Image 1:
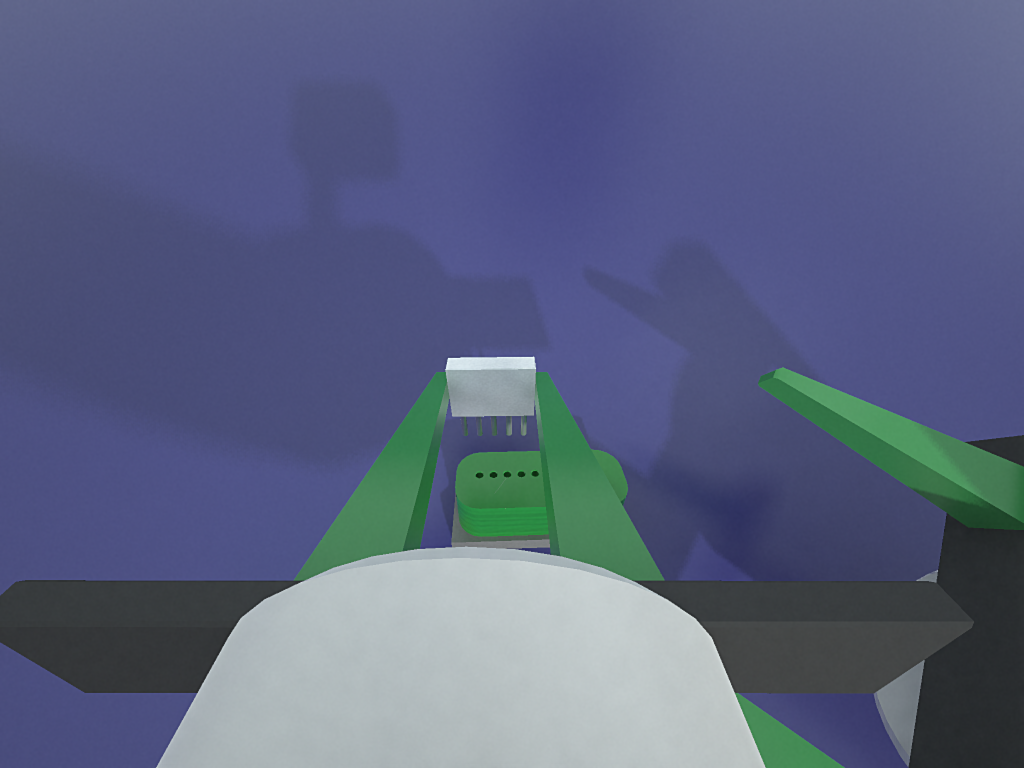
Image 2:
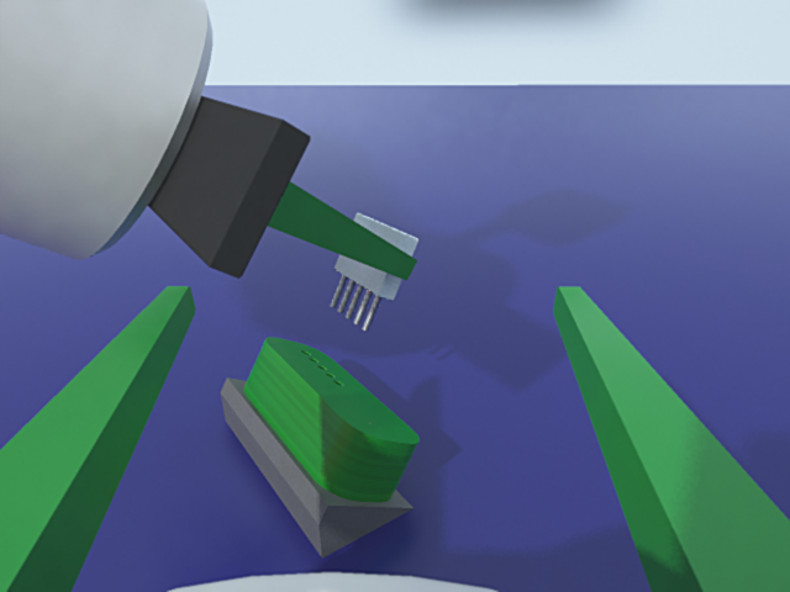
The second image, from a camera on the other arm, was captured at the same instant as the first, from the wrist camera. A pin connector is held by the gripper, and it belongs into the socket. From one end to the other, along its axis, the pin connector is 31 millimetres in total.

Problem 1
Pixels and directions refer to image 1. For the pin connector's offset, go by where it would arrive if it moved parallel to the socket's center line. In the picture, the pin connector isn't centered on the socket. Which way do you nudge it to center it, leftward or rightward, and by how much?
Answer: Rightward, 4.6 mm
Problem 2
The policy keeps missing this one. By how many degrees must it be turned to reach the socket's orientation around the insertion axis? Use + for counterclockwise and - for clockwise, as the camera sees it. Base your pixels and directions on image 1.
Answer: 2.1°
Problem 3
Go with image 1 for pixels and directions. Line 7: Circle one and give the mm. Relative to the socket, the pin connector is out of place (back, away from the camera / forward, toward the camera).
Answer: Back, away from the camera, 4.7 mm
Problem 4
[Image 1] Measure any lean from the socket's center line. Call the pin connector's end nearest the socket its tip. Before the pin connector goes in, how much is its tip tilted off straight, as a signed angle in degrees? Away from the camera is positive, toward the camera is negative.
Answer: +2.0°
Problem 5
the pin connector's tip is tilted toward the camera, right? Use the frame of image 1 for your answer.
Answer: no
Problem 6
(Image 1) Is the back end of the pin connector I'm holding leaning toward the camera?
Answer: Yes.
